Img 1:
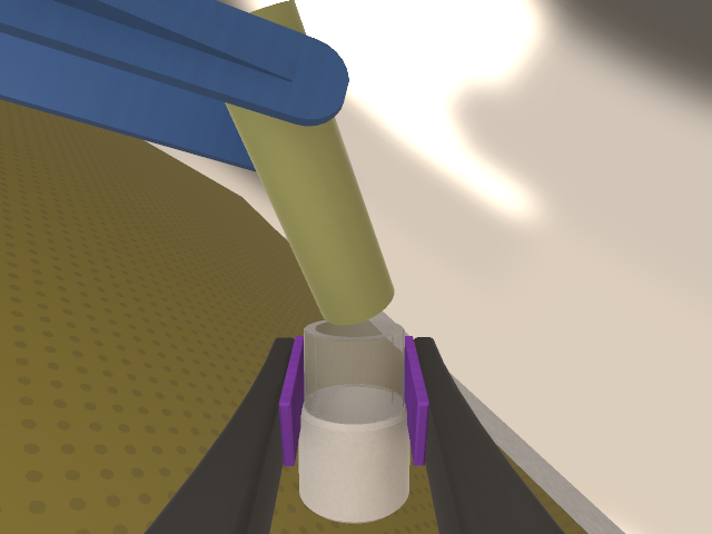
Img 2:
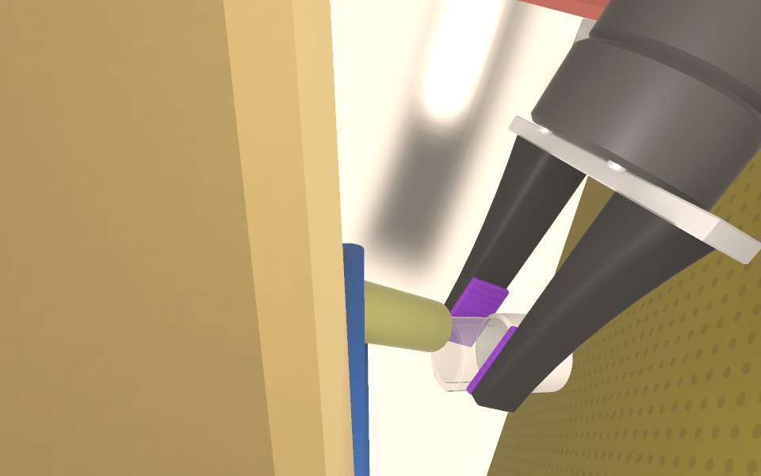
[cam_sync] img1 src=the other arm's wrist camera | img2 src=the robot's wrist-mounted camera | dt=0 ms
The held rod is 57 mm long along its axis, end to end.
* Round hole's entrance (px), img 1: (354, 327)
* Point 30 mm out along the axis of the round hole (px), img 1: (354, 206)
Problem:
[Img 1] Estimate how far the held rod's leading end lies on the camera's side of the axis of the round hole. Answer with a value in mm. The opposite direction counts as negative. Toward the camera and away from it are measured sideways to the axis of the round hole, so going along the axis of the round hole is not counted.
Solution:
11.2
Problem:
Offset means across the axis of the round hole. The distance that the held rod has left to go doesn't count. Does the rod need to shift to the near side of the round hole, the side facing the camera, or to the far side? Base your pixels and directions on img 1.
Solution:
far
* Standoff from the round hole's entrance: 8.7 mm
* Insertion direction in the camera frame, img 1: [0.00, 1.00, 0.08]
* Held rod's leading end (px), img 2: (430, 325)
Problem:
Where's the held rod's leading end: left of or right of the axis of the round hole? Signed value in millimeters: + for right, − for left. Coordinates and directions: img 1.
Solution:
0.8
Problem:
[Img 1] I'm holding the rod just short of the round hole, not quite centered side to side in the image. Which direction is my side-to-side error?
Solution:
Rightward.
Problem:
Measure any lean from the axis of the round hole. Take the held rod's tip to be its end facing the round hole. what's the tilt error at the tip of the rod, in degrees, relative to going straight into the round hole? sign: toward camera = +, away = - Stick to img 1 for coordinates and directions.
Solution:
-25°
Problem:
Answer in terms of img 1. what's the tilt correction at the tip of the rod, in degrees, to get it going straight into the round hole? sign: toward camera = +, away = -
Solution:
+25°
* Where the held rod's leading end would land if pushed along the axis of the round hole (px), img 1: (357, 338)
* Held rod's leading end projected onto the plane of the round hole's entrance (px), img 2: (453, 326)
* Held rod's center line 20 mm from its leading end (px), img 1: (326, 221)
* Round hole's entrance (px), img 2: (445, 353)
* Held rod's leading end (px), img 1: (357, 300)
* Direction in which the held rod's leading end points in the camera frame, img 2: [0.65, 0.26, 0.72]
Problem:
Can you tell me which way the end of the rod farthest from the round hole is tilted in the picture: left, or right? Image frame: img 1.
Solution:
Left
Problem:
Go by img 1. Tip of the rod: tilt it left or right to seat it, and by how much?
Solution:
Left by 19°
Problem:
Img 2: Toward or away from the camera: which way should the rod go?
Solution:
Away from the camera
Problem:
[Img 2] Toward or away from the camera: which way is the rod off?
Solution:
Toward the camera
